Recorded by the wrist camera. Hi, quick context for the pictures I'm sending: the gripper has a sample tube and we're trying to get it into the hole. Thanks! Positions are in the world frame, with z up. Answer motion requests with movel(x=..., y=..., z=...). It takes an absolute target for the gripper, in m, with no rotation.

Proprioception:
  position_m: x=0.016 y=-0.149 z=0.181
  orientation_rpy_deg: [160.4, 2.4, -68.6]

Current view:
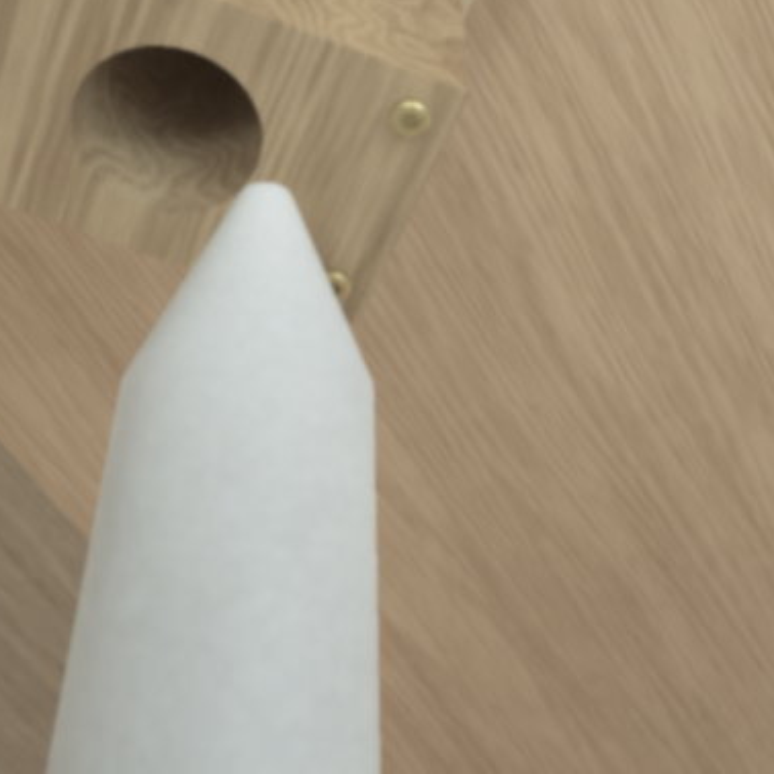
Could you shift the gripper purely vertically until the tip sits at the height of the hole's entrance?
movel(x=0.016, y=-0.149, z=0.169)
